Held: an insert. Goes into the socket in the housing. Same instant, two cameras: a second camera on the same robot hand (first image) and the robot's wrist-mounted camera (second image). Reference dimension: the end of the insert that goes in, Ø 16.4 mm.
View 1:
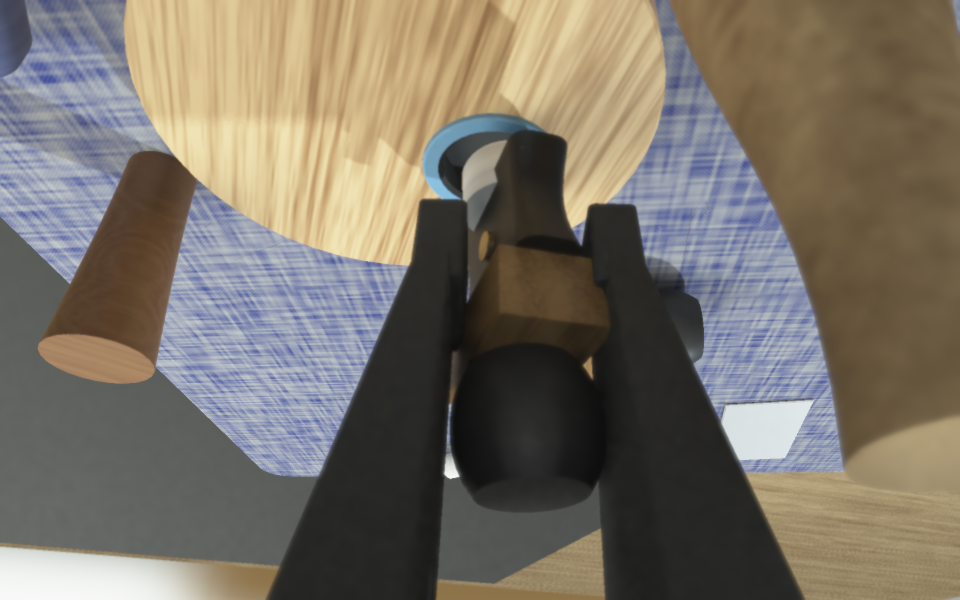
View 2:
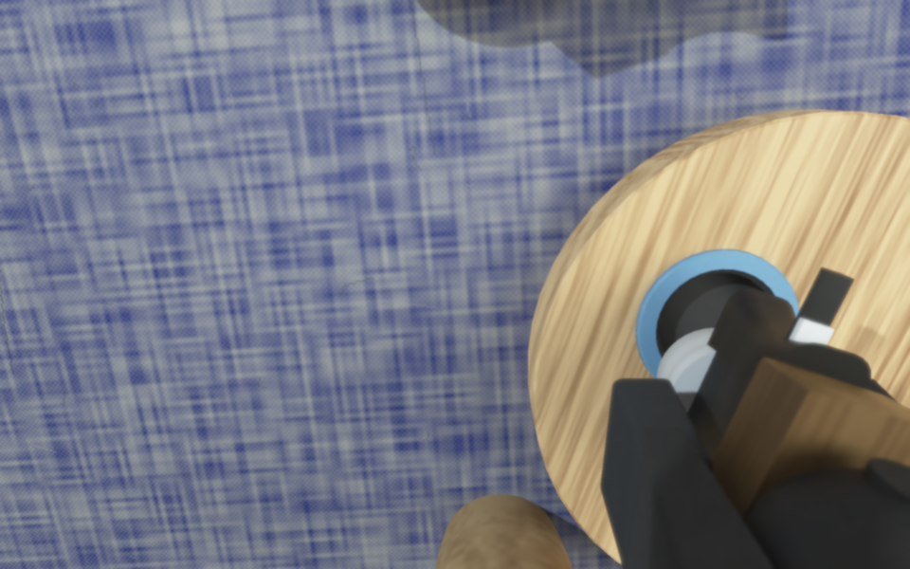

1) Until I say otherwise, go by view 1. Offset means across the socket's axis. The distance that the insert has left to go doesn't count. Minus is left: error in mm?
3.0 mm
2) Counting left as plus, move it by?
3.0 mm
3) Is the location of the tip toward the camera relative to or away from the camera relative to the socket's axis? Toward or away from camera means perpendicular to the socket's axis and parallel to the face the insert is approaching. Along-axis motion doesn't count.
toward
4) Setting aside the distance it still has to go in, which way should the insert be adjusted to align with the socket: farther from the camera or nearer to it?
Farther
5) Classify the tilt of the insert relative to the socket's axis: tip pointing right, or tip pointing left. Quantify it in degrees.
left, 3°
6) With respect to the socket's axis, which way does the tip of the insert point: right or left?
left
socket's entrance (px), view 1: x=491, y=170
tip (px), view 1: x=507, y=171
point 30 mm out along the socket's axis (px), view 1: x=489, y=304
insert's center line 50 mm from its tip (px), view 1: x=527, y=435
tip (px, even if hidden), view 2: x=708, y=375
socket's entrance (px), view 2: x=718, y=329
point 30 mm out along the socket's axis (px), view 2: x=809, y=416
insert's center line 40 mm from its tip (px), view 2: x=826, y=541
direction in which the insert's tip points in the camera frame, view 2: [0.07, -0.29, 0.96]
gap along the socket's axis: 5.4 mm
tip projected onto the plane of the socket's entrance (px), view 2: x=697, y=361
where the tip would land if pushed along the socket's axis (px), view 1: x=507, y=149
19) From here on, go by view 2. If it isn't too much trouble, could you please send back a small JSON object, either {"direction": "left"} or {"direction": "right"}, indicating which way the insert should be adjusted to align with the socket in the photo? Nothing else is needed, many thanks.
{"direction": "right"}
